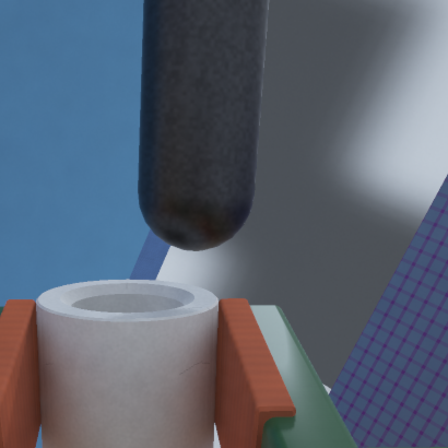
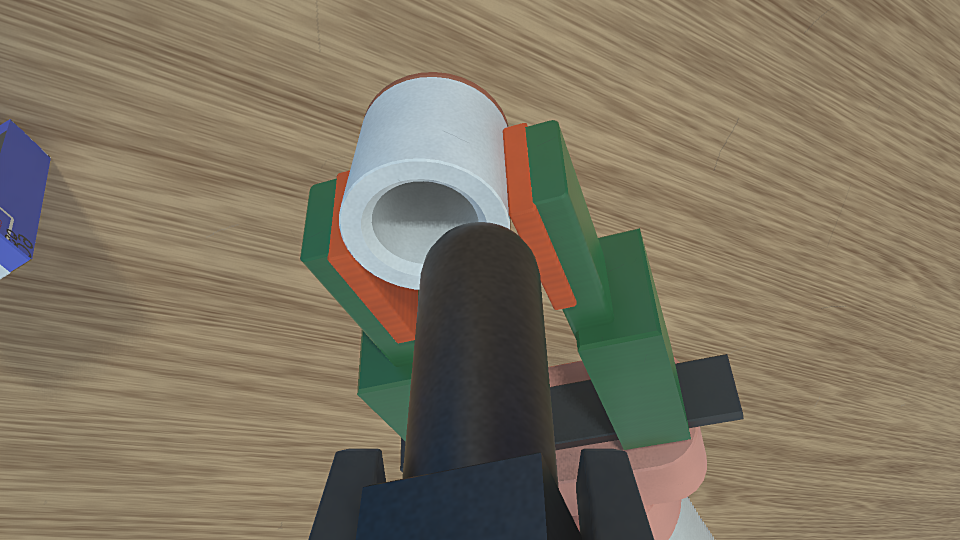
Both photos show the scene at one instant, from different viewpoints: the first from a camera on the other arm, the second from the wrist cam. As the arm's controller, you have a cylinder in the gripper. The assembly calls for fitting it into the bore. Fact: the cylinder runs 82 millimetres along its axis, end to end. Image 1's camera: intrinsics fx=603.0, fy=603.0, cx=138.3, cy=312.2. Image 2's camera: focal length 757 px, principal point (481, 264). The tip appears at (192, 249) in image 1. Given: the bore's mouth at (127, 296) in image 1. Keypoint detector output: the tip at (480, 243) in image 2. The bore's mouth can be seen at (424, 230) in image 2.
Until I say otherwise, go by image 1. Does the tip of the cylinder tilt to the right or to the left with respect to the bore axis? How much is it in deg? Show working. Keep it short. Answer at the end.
Tip at (192, 249)
30 mm back along its center line: (201, 90)
If it were straight, that would be at (196, 90)
The difference has a component of 5.0 px to the right
At about 5.34 px/mm, that's 5.0 / 5.34 = 0.9 mm
Its rear end leans asin(0.9 / 30) = 2° that way, so its tip points to the left
Answer: left, 2°
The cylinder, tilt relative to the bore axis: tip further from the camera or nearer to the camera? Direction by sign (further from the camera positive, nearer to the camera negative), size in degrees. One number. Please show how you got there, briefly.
Tip at (192, 249)
30 mm back along its center line: (201, 90)
If it were straight, that would be at (196, 90)
The difference has a component of 0.2 px further from the camera
At about 0.68 px/mm, that's 0.2 / 0.68 = 0.3 mm
Its rear end leans asin(0.3 / 30) = 1° that way, so its tip points nearer to the camera
Answer: -1
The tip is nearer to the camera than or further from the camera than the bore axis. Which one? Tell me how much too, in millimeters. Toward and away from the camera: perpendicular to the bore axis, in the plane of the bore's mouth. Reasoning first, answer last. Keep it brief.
Image 1: tip at (192, 249), bore at (127, 296)
Image 2: tip at (480, 243), bore at (424, 230)
Let g be the gap along the axis, d the offset away from image 1's camera, and s the offset to the right in image 1
s ≈ 13.0 mm
In image 1 it looks 9.3 mm out along the axis: 0.98 g + 0.22 d - 0.01 s = 9.3
In image 2 it looks 1.2 mm out along the axis: 0.65 g - 0.7 d - 0.31 s = 1.2
Solving: g = 9.4 mm, d = 1.2 mm
Answer: further, 1.2 mm
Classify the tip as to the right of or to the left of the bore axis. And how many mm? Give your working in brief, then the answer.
Tip at (192, 249), bore at (127, 296)
Gap along the axis ≈ 9.4 mm
Pushed straight in, it lands at (191, 295)
Its miss has a component of 64.1 px to the right
Scale that way ≈ 4.93 px/mm
Offset = 64.1 / 4.93 = 13.0 mm
Answer: right, 13.0 mm
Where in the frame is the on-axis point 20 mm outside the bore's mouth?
(127, 195)
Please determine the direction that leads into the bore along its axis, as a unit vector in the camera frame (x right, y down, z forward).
[0.00, 0.97, 0.25]
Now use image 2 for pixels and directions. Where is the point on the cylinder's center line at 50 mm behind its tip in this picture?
(480, 457)
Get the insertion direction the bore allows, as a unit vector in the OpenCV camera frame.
[0.03, -0.68, 0.74]
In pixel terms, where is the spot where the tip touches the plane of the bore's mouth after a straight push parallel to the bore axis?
(481, 214)
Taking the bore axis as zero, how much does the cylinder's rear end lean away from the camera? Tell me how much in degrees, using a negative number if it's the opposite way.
-1
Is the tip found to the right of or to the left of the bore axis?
right
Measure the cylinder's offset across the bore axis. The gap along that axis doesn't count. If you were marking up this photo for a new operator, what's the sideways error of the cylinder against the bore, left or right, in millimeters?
Right, 11.7 mm
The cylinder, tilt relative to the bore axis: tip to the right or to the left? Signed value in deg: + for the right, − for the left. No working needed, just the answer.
-1
